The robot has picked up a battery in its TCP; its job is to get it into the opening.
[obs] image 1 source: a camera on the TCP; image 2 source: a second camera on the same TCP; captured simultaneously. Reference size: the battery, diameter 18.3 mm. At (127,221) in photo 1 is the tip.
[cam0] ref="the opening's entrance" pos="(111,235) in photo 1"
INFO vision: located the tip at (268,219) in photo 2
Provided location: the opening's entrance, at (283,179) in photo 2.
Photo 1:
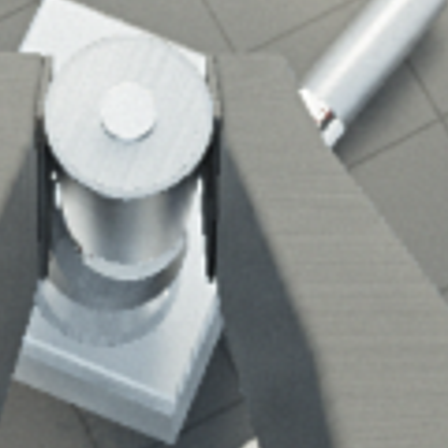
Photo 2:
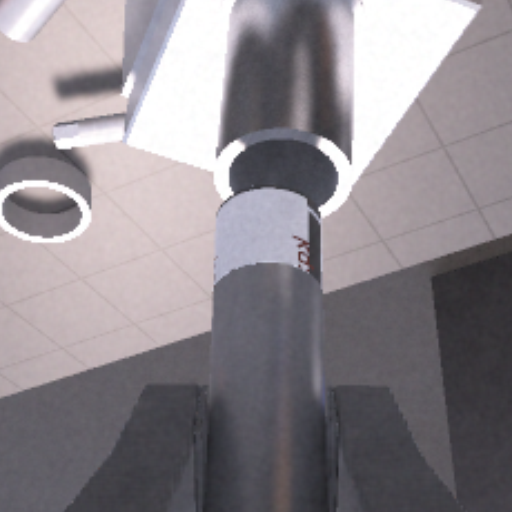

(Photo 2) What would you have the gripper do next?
Tilt the battery's back end 2° left, pivoting on its tip. Shift the battery 2.1 mm right and 0.7 mm to the near side. Then guide it straight in.
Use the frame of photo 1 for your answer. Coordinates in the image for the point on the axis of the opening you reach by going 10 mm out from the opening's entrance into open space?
(113,224)
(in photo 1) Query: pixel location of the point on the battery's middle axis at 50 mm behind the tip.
(128,146)
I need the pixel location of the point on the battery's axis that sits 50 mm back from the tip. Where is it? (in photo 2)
(266,475)
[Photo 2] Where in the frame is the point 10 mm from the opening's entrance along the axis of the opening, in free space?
(280,223)
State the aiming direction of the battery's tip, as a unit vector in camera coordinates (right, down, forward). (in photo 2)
[0.02, -0.88, 0.48]
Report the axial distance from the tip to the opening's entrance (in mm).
8.7 mm
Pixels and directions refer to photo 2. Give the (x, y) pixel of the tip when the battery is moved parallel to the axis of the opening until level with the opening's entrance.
(271,181)
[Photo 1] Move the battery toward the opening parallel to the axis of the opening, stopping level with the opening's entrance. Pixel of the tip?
(125,231)
